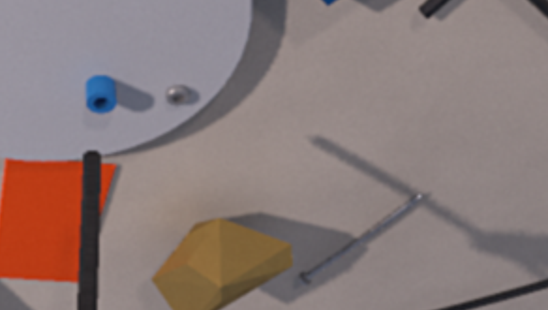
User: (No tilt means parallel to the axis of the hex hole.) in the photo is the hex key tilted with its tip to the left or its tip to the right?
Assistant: right
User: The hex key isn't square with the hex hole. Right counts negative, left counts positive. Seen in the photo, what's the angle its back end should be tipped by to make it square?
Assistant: -4°
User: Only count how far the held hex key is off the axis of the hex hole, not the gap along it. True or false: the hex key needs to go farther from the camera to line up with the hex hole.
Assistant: True
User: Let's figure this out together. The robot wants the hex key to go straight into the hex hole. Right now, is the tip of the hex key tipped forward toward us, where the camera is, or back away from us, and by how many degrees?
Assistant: Forward toward us, 5 degrees.
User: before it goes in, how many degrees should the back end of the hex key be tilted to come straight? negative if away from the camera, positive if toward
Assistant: +5°
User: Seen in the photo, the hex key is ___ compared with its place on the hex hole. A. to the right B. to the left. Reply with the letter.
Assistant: B
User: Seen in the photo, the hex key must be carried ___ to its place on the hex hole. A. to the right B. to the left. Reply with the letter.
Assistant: A
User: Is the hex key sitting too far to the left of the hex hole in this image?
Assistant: Yes
